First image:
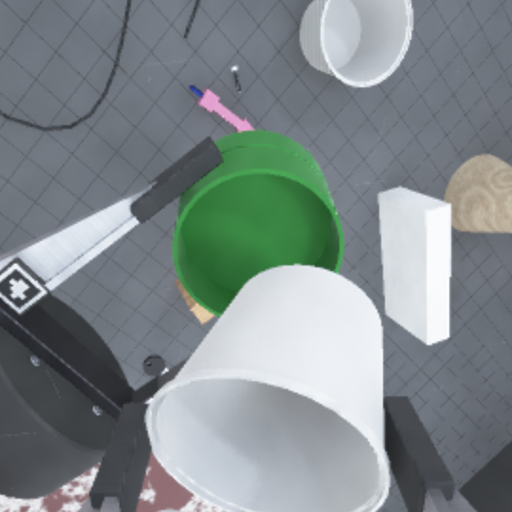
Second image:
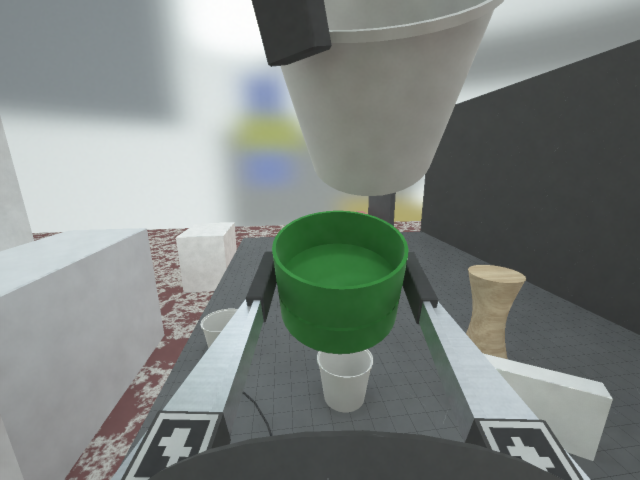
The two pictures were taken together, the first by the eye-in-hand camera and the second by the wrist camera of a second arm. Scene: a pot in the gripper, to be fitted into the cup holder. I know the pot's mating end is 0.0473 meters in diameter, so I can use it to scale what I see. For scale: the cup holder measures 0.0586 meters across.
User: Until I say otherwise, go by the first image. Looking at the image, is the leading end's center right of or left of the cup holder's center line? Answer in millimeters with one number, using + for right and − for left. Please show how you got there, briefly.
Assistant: Leading end at (305, 328), cup holder at (258, 254)
Gap along the axis ≈ 37.7 mm
Pushed straight in, it lands at (294, 268)
Its miss has a component of 33.9 px right
Scale that way ≈ 2.75 px/mm
Offset = 33.9 / 2.75 = 12.3 mm
Final answer: 12.3
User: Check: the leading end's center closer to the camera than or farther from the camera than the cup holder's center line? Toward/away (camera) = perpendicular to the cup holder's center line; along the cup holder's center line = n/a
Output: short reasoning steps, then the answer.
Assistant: The first image: leading end at (305, 328), cup holder at (258, 254)
The second image: leading end at (370, 155), cup holder at (339, 242)
Let g be the gap along the axis, d the offset away from the first image's camera, and s the offset to the right in the first image
s ≈ 12.3 mm
In the first image it looks 23.9 mm out along the axis: 0.48 g + 0.88 d - 0.06 s = 23.9
In the second image it looks 35.8 mm out along the axis: 0.82 g - 0.22 d + 0.52 s = 35.8
Solving: g = 37.8 mm, d = 7.4 mm
Final answer: Farther
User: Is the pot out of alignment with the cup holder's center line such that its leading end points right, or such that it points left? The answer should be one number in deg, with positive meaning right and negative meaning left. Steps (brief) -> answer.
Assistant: Leading end at (305, 328)
50 mm back along its center line: (263, 455)
If it were straight, that would be at (327, 447)
The difference has a component of 64.4 px left
At about 4.0 px/mm, that's 64.4 / 4.0 = 16.1 mm
Its tail end leans asin(16.1 / 50) = 19° that way, so its leading end points right
Final answer: 19
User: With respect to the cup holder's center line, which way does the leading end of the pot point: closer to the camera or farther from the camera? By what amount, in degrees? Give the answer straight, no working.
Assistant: Closer, 4°
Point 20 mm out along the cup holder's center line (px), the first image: (260, 283)
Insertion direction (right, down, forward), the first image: [-0.03, -0.66, 0.75]
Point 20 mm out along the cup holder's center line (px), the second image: (340, 203)
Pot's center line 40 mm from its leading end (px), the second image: (373, 42)
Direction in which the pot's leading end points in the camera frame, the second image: [0.11, 0.60, 0.79]
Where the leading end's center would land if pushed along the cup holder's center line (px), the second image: (364, 233)
